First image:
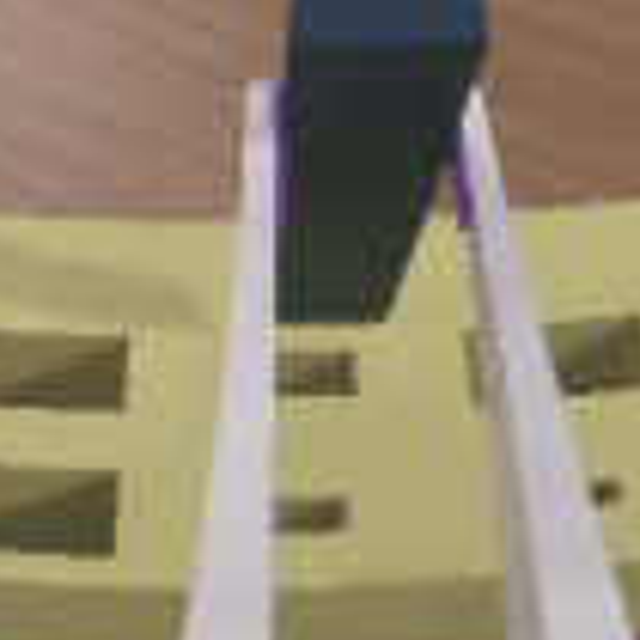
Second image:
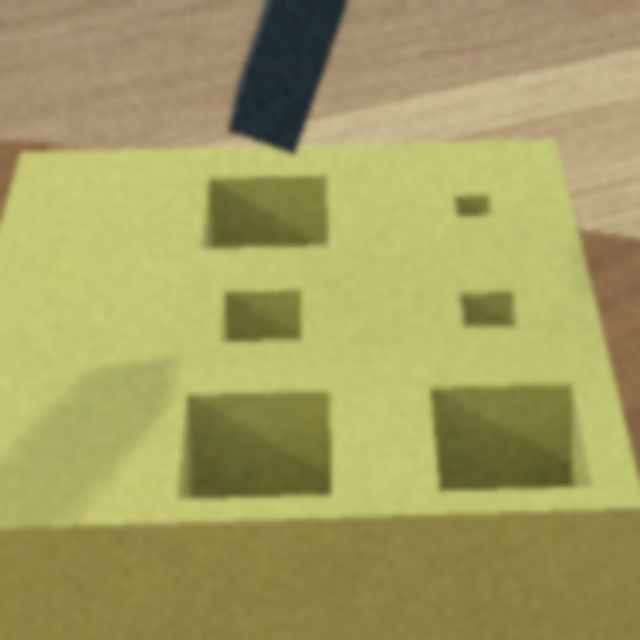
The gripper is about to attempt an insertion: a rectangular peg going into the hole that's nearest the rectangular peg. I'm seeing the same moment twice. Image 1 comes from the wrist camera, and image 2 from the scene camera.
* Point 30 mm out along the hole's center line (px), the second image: [249, 91]
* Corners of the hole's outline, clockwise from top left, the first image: [238, 352], [355, 349], [359, 395], [239, 398]
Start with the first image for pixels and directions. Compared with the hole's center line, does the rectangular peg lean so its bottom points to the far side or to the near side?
Far side
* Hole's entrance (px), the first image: [298, 374]
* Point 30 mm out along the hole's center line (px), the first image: [308, 275]
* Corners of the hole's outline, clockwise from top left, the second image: [224, 291], [301, 289], [301, 340], [220, 342]
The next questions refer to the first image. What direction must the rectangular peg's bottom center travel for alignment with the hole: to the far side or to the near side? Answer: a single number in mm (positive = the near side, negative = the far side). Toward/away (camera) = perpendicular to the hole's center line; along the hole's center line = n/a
-1.2
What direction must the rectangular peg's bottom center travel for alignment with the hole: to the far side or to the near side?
Far side
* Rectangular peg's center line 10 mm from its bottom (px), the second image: [288, 50]
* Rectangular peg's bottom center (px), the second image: [264, 122]
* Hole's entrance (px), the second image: [262, 315]
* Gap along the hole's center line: 25.0 mm
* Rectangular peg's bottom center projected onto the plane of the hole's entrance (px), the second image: [274, 307]
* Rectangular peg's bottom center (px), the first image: [326, 299]
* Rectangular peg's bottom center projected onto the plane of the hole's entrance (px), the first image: [316, 380]
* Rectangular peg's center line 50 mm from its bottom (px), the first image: [349, 198]
